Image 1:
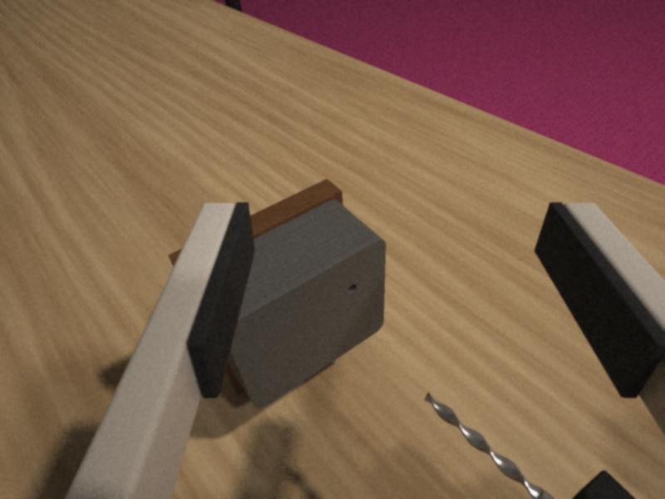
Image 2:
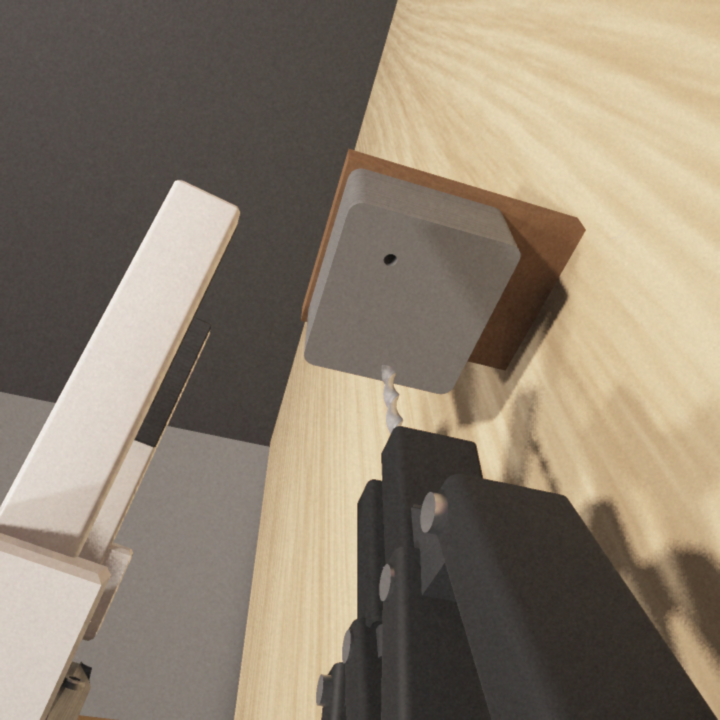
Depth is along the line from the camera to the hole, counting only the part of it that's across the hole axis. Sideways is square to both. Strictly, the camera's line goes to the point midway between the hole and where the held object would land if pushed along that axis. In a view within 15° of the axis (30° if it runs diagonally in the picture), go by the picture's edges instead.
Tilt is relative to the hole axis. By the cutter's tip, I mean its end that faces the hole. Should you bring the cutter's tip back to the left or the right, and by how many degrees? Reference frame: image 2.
The right, 2°
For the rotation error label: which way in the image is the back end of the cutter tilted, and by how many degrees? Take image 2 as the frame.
Right, 2°
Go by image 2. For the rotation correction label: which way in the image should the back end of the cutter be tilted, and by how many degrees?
Left, 2°
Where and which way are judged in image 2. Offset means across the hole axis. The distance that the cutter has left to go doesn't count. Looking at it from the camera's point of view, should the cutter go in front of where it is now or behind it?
front
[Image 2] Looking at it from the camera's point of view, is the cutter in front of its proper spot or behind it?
behind
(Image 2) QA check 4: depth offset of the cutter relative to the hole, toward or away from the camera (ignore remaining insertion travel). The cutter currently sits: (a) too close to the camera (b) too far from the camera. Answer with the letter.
b
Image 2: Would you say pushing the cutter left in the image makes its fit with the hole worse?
Yes
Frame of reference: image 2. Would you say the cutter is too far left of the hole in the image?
Yes
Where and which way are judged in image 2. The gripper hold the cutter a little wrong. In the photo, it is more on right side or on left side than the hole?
Left side
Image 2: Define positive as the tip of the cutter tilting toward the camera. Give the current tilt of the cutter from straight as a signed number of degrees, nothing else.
-6
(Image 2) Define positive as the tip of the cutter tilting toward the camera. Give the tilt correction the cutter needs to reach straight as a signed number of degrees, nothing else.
6
